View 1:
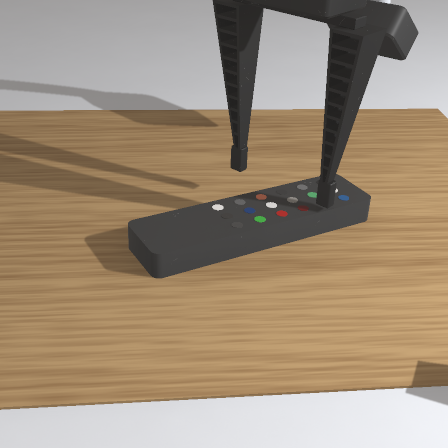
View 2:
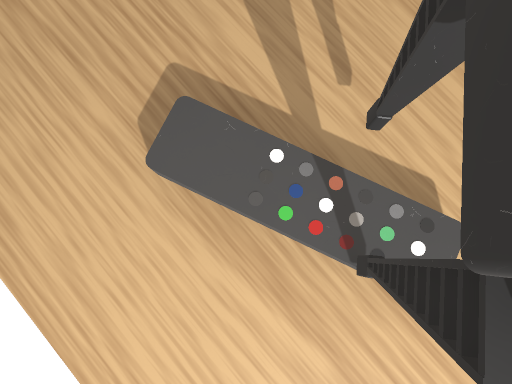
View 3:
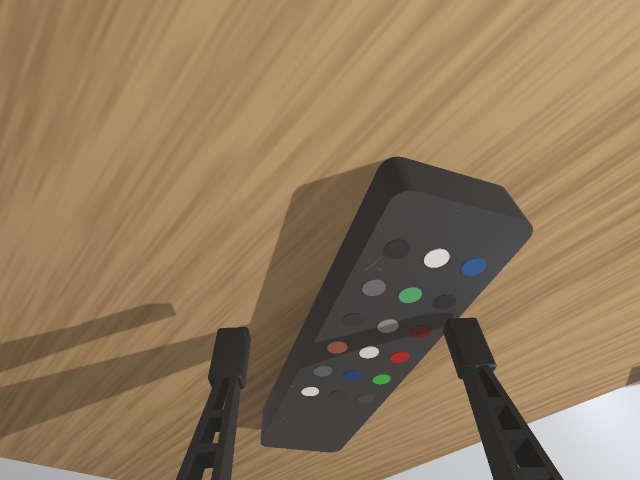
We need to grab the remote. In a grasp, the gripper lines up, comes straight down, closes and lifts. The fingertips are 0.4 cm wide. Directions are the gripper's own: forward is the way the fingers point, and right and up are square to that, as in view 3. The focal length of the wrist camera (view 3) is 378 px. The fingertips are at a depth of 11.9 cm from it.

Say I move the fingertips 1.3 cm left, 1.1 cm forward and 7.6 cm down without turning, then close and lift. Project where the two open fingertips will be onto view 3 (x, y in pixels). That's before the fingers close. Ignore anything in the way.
(247, 410) and (377, 405)

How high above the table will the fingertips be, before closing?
0.9 cm

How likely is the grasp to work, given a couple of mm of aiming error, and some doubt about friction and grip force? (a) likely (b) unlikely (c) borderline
a

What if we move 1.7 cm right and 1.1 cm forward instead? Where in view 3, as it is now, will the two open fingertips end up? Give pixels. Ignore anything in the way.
(305, 302) and (485, 295)

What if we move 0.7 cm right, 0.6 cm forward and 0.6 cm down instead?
(275, 327) and (456, 320)

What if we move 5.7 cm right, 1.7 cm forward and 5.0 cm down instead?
(402, 363) and (542, 357)

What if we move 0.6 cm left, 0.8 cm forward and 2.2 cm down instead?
(245, 350) and (411, 343)
